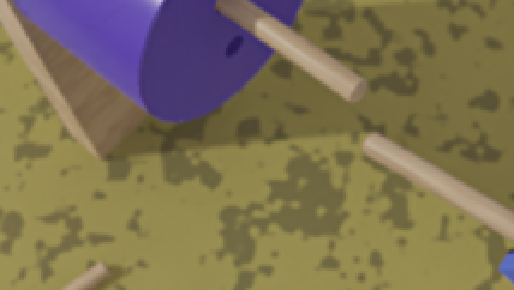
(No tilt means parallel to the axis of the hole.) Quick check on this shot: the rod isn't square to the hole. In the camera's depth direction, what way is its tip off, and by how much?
Away from the camera, 4°
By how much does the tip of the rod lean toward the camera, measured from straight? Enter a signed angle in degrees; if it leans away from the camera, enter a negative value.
-4°
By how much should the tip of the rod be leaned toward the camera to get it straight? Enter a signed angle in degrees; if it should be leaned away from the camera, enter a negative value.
4°
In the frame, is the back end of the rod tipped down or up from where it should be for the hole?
up
